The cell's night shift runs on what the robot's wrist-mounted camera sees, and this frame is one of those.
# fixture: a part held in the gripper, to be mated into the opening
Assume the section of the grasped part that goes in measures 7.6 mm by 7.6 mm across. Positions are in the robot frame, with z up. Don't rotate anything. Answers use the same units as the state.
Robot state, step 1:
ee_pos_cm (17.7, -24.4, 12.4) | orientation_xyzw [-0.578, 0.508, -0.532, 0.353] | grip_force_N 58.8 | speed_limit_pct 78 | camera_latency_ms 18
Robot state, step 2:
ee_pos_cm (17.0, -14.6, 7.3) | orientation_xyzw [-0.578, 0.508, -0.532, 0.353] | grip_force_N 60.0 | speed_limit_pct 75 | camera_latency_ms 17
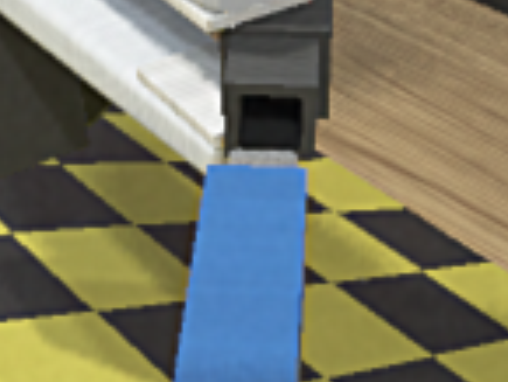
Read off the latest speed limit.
75%

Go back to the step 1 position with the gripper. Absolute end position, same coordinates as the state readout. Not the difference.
(17.7, -24.4, 12.4)

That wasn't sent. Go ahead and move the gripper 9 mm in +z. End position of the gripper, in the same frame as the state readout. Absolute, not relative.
(17.0, -14.6, 8.2)
